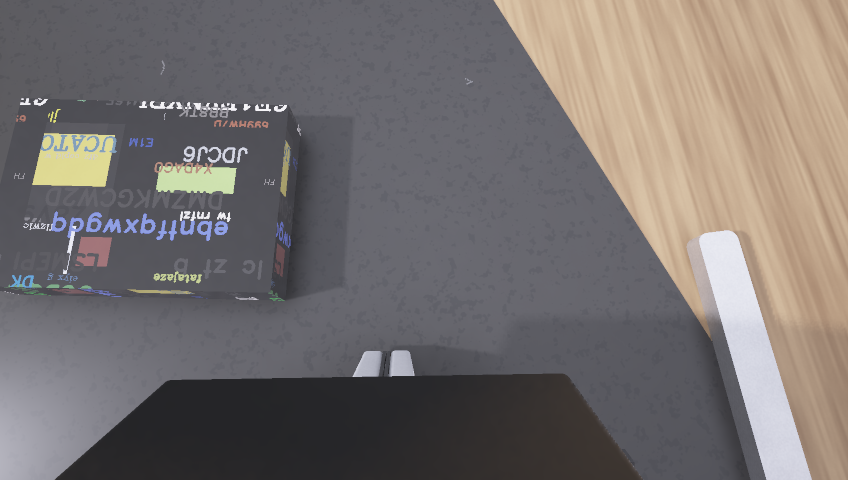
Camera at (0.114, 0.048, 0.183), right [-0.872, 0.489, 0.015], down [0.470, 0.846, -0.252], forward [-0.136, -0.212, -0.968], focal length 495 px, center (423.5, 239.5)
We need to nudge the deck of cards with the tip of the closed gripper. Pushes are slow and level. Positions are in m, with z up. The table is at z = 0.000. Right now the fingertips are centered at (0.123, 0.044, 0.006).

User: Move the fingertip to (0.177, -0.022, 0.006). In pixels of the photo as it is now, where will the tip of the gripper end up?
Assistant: (168, 280)

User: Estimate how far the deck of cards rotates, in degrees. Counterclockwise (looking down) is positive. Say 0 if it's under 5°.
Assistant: 0

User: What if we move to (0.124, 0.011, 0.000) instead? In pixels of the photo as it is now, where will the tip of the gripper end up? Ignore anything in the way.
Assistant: (345, 292)
